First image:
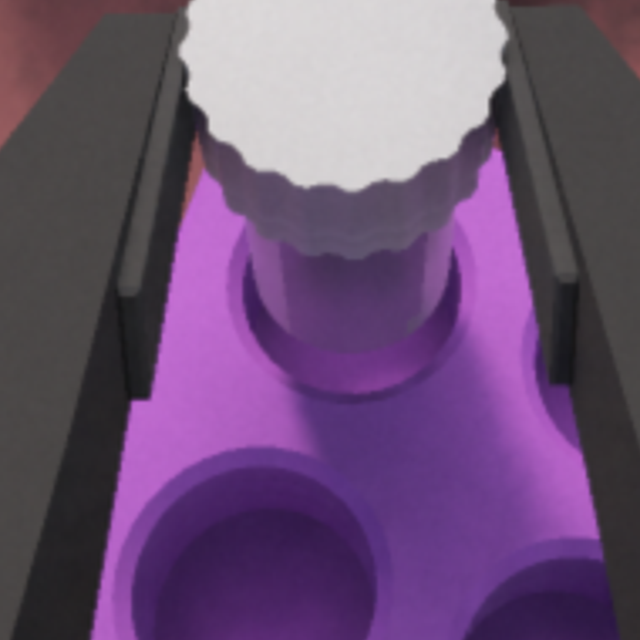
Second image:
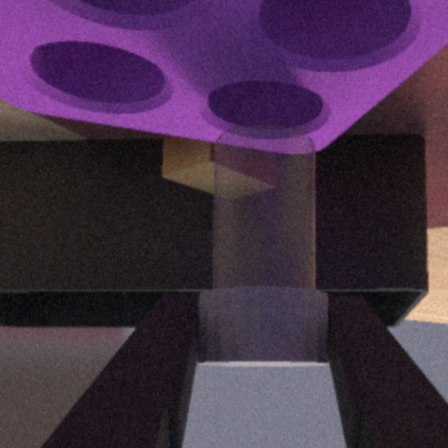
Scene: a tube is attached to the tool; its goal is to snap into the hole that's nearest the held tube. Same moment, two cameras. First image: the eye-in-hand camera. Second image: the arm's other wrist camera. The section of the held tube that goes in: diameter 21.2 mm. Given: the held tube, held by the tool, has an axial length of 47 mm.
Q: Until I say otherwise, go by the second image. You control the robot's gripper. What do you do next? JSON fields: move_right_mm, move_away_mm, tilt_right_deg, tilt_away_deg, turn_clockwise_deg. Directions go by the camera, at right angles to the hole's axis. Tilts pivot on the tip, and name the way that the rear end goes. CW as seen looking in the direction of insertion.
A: {"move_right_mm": 0.0, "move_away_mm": 0.6, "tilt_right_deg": 0, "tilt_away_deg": 0, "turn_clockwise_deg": 0}
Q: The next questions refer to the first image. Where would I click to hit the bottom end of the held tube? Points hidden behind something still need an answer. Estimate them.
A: (351, 262)
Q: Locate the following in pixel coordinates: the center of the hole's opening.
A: (352, 280)
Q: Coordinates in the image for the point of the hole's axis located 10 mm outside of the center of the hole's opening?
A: (351, 245)
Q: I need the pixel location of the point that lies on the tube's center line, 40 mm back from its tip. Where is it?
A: (346, 85)
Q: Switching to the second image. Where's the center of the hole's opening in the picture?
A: (265, 113)
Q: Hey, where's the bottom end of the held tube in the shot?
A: (265, 142)
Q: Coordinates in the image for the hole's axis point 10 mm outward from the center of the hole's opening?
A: (264, 157)
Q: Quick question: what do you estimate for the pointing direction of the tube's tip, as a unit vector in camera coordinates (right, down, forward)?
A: [0.00, -0.99, 0.13]
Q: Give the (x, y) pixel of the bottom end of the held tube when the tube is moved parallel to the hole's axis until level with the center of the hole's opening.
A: (265, 111)
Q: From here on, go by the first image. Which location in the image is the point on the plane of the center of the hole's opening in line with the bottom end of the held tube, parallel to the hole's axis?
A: (352, 285)
